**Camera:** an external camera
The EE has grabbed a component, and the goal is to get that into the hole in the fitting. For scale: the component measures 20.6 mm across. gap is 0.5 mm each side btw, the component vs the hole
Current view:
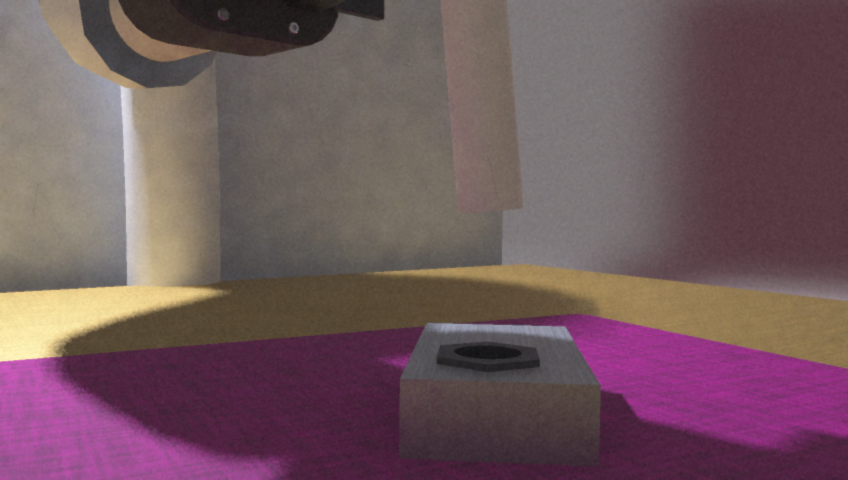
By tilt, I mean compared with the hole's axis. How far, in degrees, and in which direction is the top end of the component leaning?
6° to the left

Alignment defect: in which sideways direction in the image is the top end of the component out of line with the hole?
Left
